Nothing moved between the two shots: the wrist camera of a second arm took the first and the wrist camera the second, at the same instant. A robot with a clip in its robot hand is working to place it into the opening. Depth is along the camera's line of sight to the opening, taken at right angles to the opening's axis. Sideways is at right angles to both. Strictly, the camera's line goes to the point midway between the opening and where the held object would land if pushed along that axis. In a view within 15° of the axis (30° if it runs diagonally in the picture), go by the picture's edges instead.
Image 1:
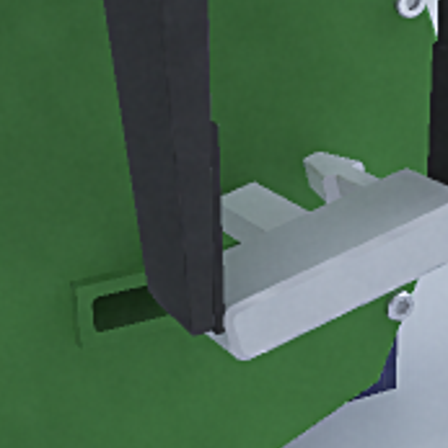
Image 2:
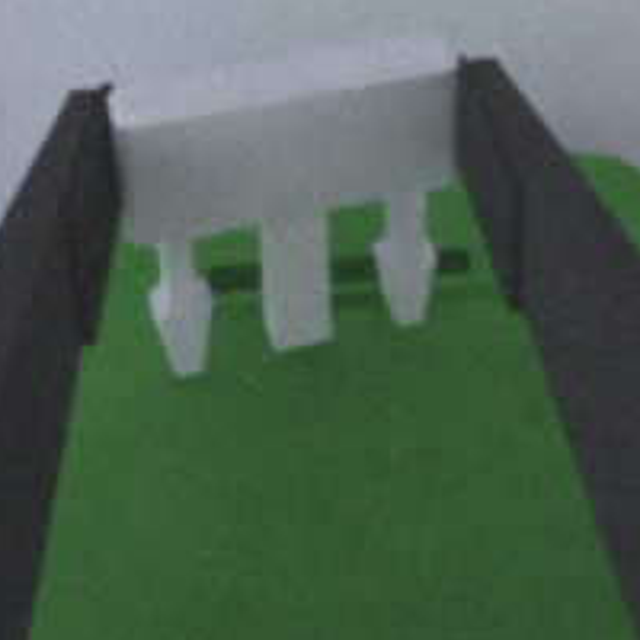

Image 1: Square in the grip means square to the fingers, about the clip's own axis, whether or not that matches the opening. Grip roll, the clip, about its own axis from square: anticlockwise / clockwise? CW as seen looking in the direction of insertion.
anticlockwise
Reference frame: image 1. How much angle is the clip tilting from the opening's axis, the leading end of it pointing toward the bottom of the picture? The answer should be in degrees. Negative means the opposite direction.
+3
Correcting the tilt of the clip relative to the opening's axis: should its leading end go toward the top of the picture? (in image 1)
yes
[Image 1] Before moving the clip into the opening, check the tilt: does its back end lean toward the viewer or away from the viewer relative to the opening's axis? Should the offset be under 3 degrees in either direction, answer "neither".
toward
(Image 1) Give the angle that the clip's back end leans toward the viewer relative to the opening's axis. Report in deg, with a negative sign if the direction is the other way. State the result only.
+6
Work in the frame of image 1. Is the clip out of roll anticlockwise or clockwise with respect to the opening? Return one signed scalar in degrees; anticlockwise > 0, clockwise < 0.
+12
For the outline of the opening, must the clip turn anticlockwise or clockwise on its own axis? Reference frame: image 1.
clockwise
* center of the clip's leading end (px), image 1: (237, 205)
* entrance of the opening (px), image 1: (201, 289)
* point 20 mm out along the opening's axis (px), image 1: (258, 341)
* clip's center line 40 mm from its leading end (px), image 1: (361, 278)
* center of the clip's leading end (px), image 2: (297, 332)
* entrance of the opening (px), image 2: (339, 269)
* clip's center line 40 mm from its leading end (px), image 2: (285, 71)
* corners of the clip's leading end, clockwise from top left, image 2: (168, 344), (409, 291), (424, 320), (176, 377)
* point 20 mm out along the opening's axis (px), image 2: (331, 145)
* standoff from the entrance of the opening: 0 mm
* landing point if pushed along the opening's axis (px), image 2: (297, 335)
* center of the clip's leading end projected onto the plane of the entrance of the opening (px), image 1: (235, 204)
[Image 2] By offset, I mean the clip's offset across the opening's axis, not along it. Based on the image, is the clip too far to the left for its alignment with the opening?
Yes
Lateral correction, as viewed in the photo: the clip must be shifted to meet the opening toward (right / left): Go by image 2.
Right
